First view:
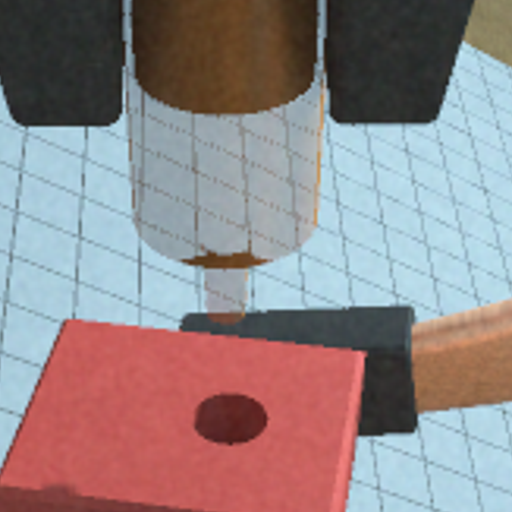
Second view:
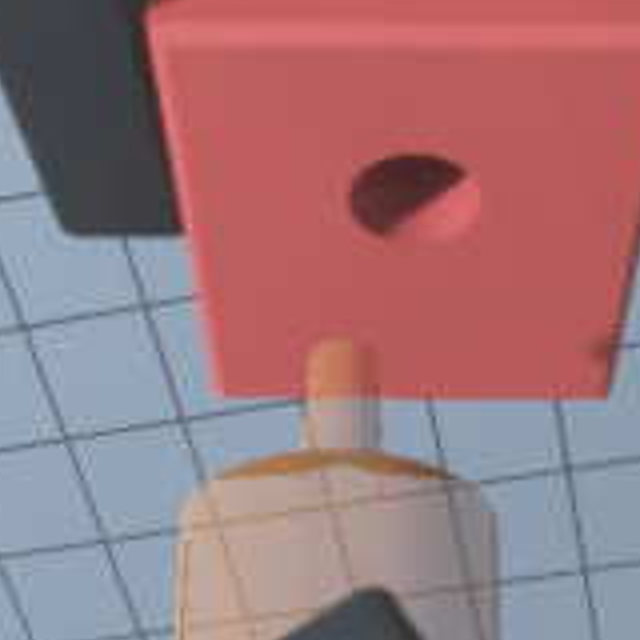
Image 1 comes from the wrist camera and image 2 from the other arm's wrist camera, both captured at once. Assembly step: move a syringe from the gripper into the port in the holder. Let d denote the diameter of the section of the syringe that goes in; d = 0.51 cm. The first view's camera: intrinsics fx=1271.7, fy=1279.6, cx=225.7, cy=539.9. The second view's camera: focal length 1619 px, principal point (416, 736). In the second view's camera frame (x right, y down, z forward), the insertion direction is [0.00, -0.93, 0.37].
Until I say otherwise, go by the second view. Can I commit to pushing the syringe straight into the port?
Not yet. Shift the syringe 4.3 mm right and 1.3 mm to the near side. Then push it straight in.
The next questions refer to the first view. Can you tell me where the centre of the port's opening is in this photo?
(229, 418)
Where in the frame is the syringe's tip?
(225, 312)
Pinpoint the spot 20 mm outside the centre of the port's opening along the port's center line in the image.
(229, 268)
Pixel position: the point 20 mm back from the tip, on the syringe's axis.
(225, 142)
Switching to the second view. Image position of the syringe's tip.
(344, 359)
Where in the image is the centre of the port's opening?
(414, 200)
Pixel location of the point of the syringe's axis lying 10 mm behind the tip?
(341, 501)
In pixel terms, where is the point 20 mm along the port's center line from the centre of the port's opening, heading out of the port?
(414, 474)
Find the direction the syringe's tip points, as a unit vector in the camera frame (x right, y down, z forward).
[0.00, -0.93, 0.37]
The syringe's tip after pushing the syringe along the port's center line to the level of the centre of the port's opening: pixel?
(346, 212)
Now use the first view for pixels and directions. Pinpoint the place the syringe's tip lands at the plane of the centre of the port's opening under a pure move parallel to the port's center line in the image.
(226, 391)
